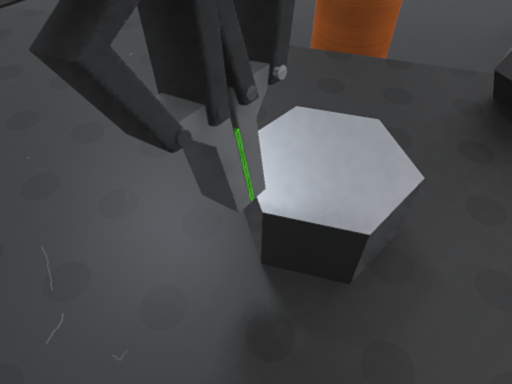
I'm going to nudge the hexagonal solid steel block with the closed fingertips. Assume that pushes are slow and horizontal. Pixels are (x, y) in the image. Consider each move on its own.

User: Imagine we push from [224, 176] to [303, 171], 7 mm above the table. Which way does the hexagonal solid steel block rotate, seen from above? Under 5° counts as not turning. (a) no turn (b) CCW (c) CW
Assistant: c

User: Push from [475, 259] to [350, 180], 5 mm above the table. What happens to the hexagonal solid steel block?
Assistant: It slides, and turns counterclockwise by about 25° (seen from above).

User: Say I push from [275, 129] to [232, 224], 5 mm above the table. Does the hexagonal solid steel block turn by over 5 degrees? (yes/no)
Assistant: yes

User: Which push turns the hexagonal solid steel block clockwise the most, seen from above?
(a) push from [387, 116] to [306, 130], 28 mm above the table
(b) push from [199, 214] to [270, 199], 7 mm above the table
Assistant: (b)

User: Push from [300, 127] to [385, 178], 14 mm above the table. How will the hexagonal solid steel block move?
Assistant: It slides, and turns clockwise by about 25° (seen from above).

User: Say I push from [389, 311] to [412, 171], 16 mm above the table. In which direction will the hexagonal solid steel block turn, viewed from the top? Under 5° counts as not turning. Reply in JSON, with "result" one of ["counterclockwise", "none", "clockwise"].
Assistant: {"result": "counterclockwise"}

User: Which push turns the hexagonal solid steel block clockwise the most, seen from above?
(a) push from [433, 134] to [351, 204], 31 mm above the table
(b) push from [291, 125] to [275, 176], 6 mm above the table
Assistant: (a)

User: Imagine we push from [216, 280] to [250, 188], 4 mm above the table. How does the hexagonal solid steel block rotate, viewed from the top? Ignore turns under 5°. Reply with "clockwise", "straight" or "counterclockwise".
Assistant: clockwise
